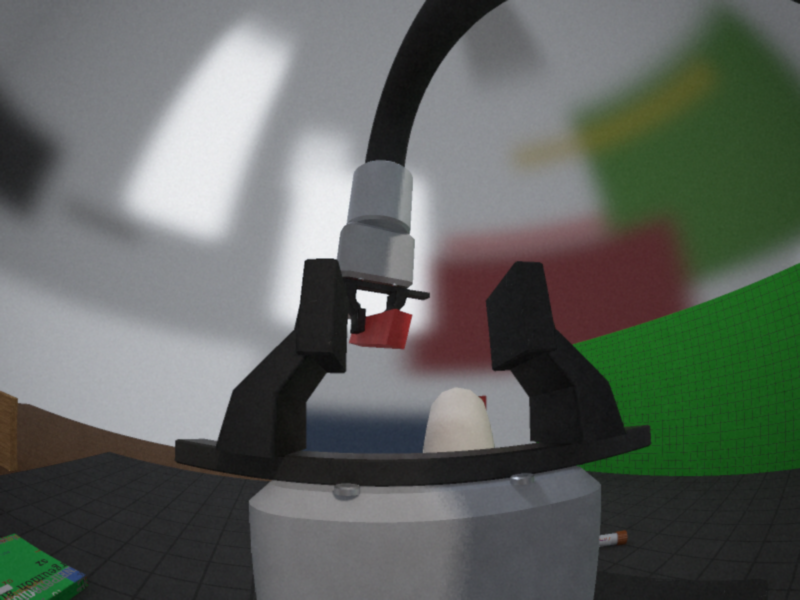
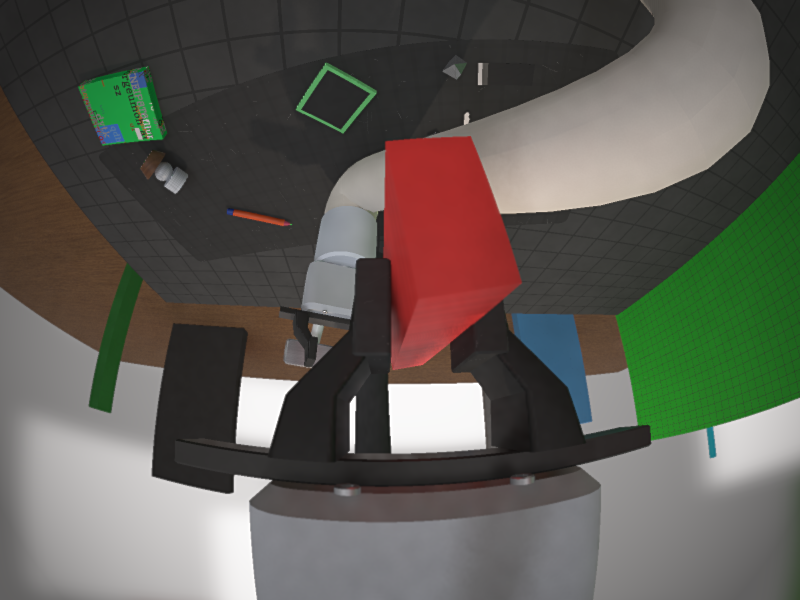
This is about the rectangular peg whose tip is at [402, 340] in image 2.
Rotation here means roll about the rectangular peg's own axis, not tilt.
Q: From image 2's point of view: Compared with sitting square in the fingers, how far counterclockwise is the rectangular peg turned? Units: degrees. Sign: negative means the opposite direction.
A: 9
